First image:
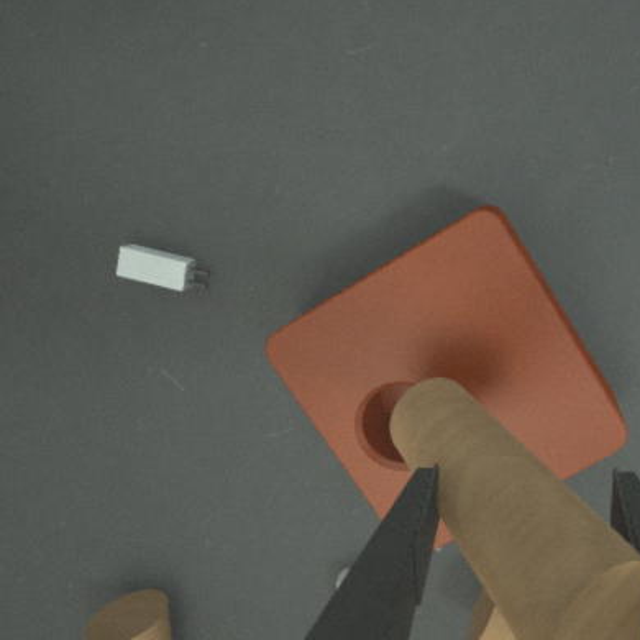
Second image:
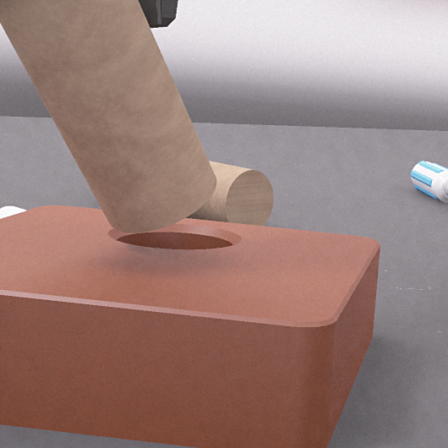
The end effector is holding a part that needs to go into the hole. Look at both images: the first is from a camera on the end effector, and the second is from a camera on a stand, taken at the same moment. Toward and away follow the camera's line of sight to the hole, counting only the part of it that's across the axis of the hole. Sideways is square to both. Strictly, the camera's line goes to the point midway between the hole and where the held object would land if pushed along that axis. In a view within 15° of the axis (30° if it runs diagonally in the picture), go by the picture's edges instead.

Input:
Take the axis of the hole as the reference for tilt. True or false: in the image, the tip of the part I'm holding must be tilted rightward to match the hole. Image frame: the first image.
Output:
True
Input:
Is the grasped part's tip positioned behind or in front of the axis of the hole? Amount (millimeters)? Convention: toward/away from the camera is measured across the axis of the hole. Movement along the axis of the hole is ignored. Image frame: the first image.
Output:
13.9 mm in front
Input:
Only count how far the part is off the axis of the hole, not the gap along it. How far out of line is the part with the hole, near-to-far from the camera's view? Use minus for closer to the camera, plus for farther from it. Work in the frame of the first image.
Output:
-13.9 mm
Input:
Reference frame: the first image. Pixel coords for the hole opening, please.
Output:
(402, 427)
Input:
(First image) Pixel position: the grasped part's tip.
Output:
(431, 417)
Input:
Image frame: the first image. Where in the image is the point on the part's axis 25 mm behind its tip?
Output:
(463, 456)
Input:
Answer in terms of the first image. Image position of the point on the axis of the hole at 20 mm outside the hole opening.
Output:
(386, 459)
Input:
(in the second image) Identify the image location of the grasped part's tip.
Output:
(162, 198)
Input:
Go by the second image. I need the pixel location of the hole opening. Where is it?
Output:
(175, 235)
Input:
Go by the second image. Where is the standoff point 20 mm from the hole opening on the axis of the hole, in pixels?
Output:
(178, 157)
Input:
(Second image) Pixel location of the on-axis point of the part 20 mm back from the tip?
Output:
(126, 125)
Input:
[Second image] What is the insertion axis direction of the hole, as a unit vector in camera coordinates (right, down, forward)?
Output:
[-0.09, 0.96, 0.25]
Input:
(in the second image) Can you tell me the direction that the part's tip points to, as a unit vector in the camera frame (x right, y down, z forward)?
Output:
[0.24, 0.75, 0.62]
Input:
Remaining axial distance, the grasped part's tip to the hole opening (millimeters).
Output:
11.9 mm
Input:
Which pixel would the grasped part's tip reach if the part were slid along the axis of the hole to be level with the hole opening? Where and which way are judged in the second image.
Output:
(161, 247)
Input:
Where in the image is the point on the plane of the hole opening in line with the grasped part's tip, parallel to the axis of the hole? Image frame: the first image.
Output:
(437, 401)
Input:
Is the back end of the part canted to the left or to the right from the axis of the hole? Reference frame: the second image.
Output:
left
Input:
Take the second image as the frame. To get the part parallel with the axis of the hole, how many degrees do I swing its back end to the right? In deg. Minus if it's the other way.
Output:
24
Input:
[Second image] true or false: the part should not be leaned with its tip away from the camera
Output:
true
